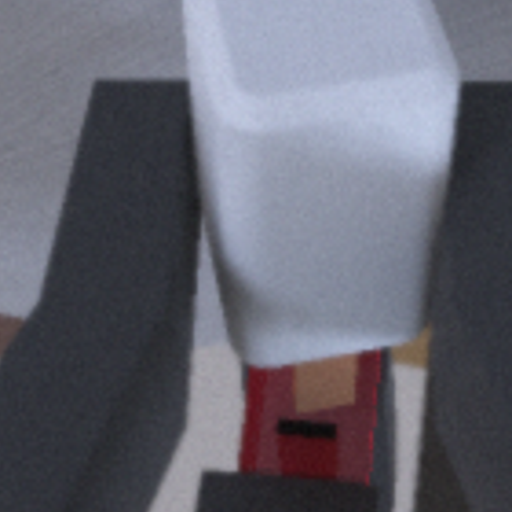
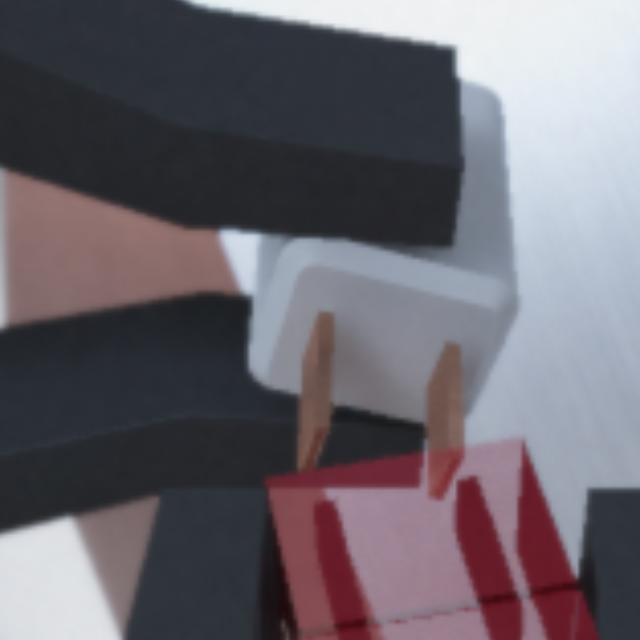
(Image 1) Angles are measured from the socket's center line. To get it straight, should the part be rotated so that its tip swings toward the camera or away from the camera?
Away from the camera

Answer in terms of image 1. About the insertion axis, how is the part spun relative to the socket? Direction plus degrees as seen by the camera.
CCW 18°

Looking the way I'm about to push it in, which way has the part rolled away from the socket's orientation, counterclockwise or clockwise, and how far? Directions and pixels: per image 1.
Counterclockwise, 18°.

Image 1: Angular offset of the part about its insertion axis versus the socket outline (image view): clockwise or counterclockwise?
counterclockwise

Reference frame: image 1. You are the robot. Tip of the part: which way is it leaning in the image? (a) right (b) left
b

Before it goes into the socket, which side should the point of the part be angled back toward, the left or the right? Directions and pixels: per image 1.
It should be angled back toward the right.

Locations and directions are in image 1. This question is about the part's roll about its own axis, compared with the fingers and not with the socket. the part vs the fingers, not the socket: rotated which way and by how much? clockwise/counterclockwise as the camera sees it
counterclockwise, 12°

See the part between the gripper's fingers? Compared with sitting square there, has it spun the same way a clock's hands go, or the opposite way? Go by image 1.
It has spun the opposite way to a clock's hands, by 12°.

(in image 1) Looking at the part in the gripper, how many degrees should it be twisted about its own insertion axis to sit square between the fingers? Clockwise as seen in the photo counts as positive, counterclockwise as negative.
12°
